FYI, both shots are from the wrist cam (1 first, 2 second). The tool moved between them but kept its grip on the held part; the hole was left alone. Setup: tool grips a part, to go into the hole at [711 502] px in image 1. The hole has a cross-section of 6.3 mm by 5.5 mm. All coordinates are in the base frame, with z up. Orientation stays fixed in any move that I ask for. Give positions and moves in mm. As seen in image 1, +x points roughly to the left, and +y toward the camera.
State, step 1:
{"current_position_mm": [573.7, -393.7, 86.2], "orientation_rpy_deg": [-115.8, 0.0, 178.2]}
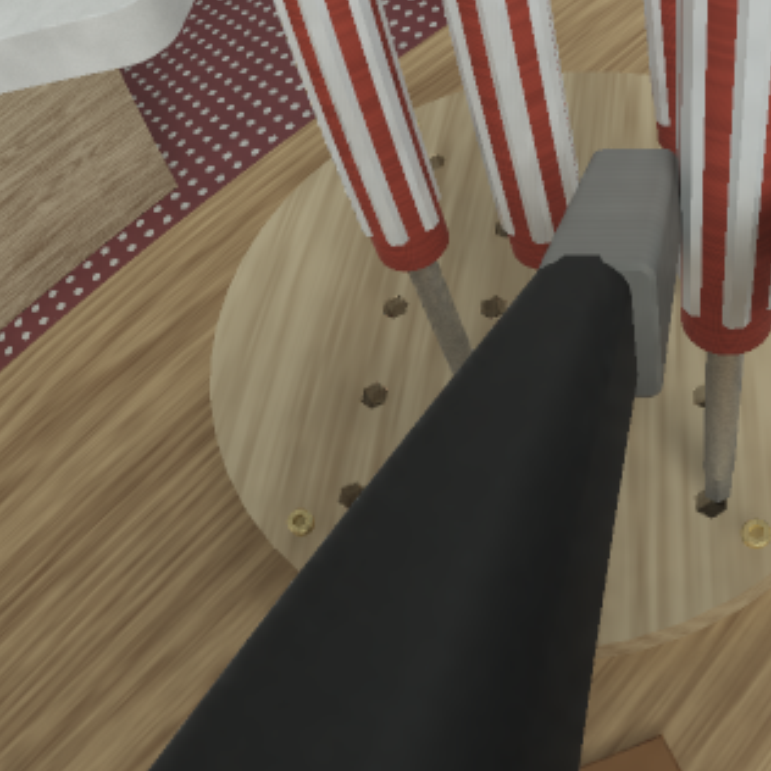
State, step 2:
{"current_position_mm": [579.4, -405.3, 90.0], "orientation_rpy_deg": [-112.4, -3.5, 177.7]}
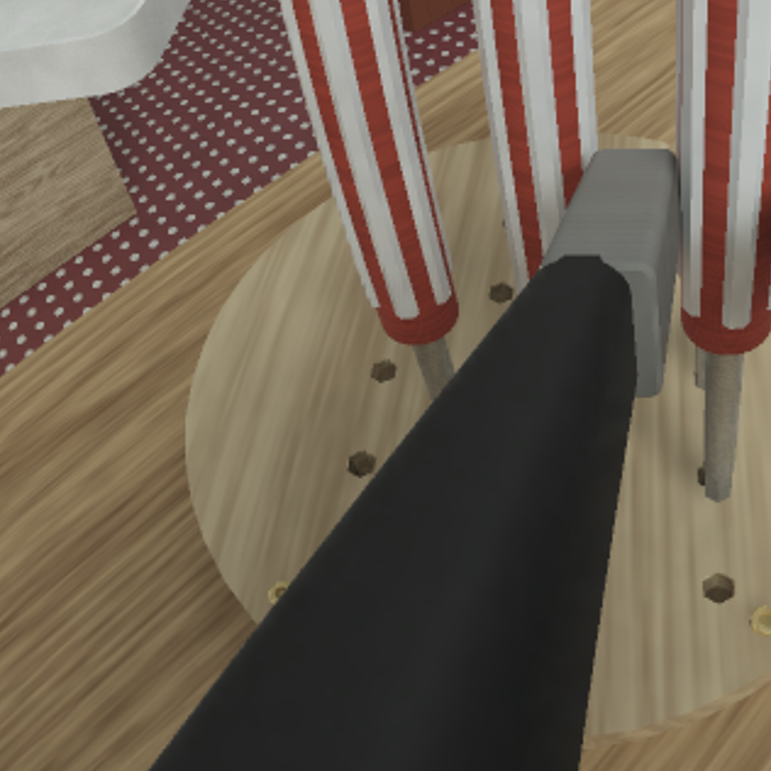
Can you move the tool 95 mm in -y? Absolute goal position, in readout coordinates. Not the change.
[579.4, -500.3, 90.0]
